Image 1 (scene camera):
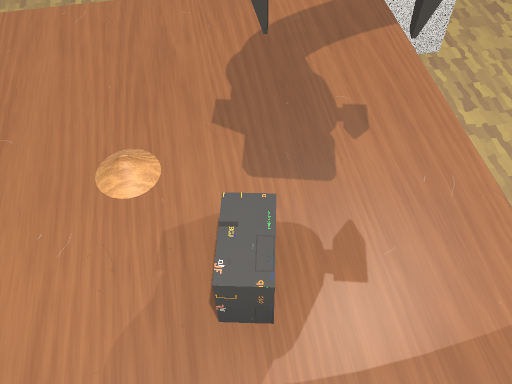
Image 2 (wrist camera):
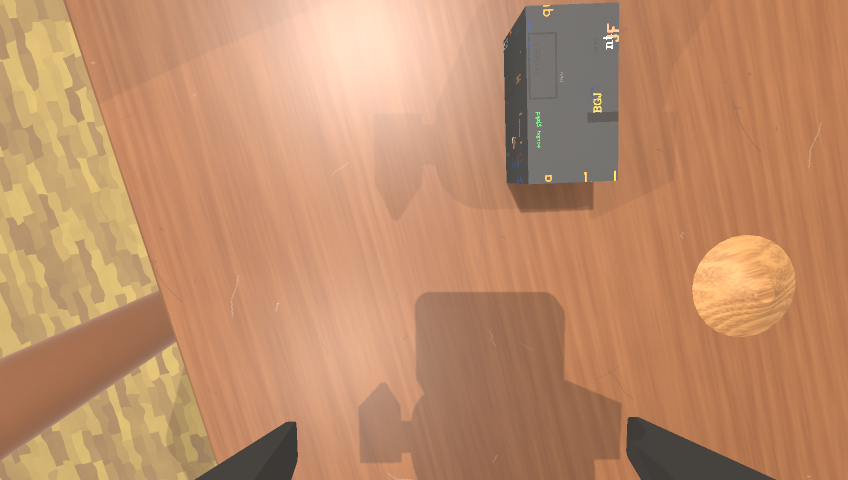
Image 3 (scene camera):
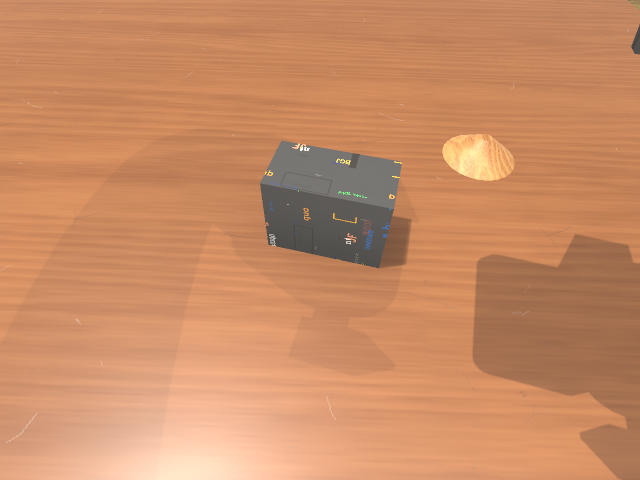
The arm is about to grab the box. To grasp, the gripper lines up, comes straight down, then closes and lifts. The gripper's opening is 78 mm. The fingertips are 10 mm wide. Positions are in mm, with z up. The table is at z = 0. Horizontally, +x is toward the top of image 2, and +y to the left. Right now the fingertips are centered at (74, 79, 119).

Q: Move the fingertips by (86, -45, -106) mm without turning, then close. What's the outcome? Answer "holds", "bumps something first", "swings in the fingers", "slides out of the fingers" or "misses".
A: holds

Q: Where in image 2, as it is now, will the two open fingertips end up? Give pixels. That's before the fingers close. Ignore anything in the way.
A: (455, 119) and (640, 117)

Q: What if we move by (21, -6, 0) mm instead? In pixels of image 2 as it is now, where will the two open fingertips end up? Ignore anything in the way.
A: (320, 355) and (656, 351)

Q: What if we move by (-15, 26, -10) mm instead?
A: (208, 475) and (510, 470)

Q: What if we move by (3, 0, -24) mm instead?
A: (316, 386) and (593, 382)

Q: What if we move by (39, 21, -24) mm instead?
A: (235, 259) and (521, 256)
